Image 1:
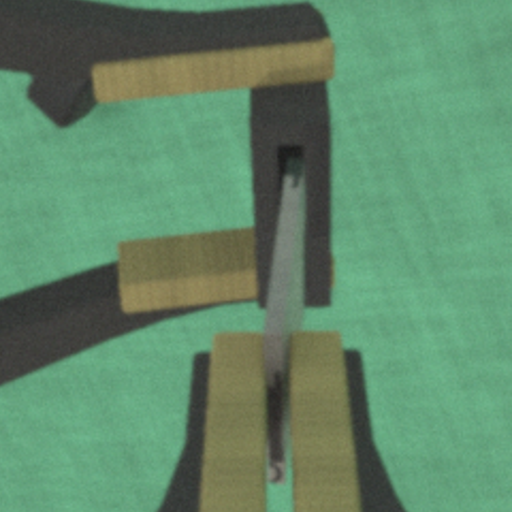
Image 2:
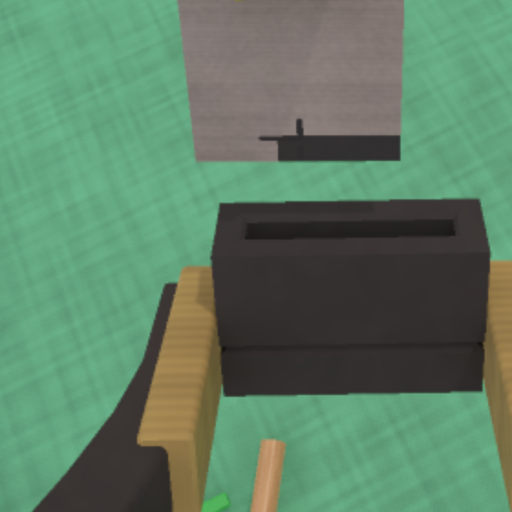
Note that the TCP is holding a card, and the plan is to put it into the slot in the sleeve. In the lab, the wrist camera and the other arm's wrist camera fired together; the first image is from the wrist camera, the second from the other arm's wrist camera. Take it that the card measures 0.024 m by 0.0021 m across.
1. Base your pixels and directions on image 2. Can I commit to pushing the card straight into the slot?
No. Swing the card's tail end 6.1 deg away from the camera, pivoting on its leading end. Shift the card 0.006 m right and 0.001 m towards the camera. Then slide it straight in.
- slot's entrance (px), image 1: (292,221)
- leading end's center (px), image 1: (297,231)
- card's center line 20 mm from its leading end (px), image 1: (284,336)
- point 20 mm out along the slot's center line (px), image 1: (296,317)
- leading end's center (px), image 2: (298,157)
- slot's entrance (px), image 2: (350,226)
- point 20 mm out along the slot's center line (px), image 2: (347,83)
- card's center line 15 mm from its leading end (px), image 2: (293,50)
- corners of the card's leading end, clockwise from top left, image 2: (197,152), (399,151), (400,162), (195,163)
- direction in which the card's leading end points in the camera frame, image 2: [0.01, 0.83, 0.56]
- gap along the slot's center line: 0.010 m
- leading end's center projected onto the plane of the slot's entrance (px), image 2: (301,225)
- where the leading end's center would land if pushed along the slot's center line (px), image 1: (294,187)

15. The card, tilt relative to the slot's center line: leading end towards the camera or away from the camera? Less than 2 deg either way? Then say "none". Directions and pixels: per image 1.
none
